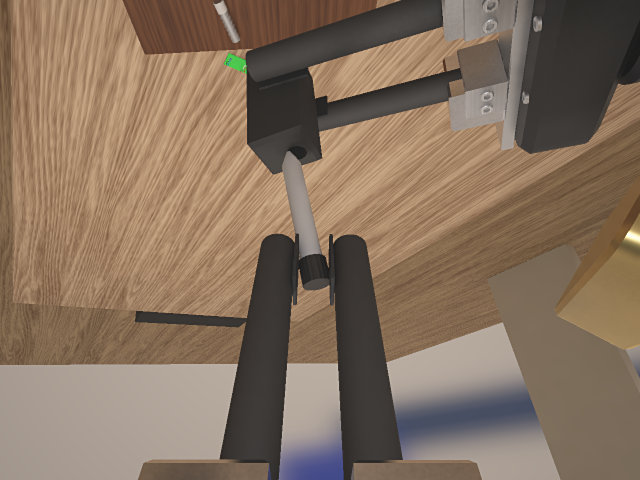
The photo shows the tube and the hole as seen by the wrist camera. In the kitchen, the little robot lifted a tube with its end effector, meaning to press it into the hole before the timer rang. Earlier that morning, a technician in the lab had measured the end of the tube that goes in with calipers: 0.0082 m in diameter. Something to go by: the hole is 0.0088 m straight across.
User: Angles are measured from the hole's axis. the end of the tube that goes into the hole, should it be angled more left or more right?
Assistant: right
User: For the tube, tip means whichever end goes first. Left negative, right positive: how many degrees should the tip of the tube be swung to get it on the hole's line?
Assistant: 6.3°
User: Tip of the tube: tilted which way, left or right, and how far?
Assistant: 6.3° to the left
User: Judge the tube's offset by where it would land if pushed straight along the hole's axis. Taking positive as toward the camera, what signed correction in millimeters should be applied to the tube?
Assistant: -1 mm
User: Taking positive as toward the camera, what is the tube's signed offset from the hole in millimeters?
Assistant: +1 mm
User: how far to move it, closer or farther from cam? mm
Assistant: farther, 1 mm
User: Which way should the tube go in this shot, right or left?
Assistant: It should go right.
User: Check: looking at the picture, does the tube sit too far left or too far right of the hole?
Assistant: Too far left
